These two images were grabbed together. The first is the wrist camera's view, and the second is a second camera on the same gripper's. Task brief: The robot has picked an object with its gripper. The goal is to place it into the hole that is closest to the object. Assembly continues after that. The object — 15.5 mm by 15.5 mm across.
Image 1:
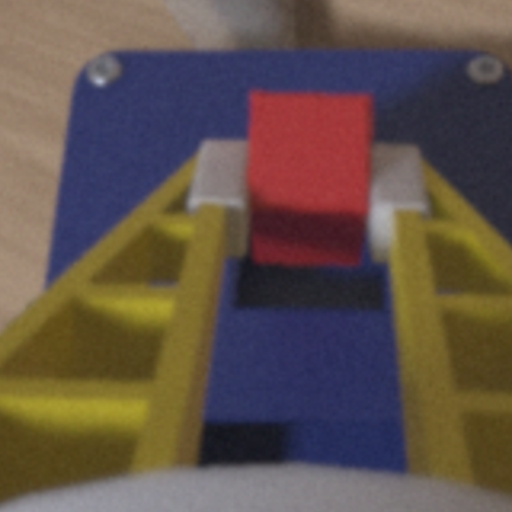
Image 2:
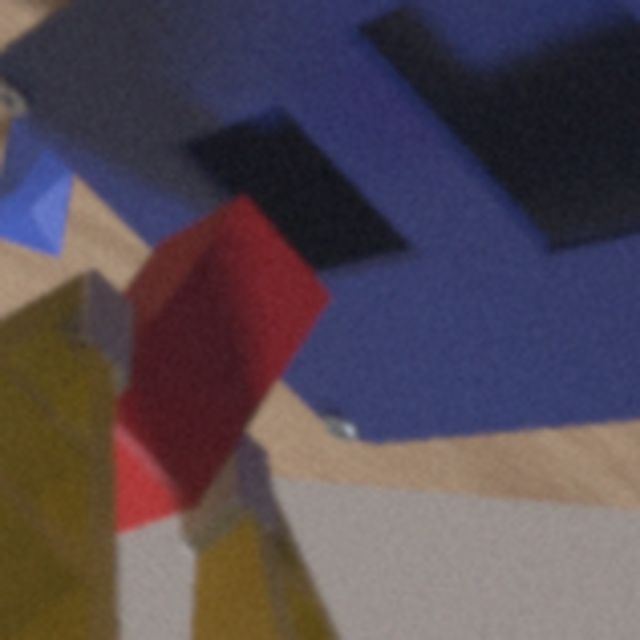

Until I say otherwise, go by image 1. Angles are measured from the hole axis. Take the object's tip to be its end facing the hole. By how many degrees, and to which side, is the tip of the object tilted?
2° to the left
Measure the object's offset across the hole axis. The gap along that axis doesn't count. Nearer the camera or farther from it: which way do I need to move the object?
Farther from it.
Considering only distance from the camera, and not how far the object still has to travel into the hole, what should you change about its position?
Move it farther from the camera
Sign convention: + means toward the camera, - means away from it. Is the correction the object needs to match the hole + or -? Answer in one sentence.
The correction is -.
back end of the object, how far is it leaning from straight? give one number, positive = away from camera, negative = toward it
-15°
